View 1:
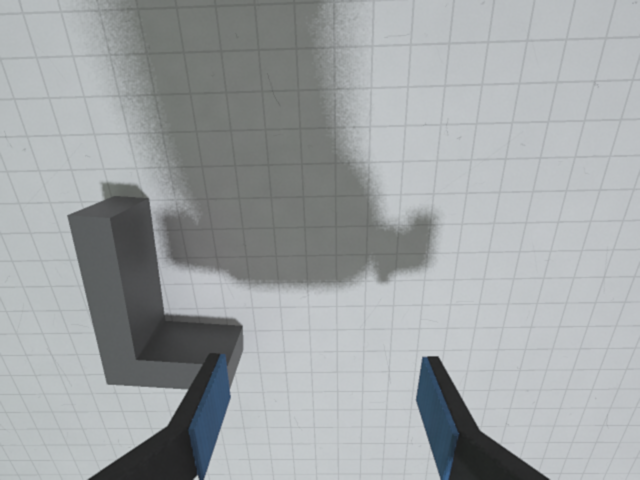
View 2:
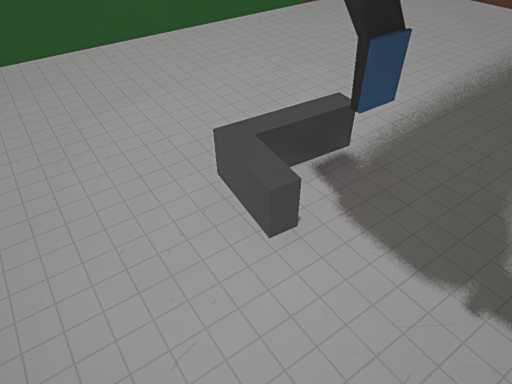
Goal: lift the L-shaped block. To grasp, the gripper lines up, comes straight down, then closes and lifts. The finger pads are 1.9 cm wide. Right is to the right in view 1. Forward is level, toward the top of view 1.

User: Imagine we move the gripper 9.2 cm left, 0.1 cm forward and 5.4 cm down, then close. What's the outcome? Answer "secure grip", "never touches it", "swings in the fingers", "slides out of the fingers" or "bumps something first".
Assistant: secure grip

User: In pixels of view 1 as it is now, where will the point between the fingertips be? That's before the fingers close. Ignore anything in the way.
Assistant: (135, 288)

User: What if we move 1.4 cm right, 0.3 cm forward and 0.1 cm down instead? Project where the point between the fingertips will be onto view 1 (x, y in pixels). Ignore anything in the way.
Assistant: (366, 368)

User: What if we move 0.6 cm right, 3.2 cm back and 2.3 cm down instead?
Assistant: (337, 392)

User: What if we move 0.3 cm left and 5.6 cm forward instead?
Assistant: (311, 215)

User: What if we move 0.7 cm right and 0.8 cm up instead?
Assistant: (345, 396)

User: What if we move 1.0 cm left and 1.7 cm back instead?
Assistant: (293, 415)

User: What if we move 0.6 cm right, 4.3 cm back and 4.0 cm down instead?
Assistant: (334, 382)

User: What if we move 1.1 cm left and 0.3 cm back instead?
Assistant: (291, 383)
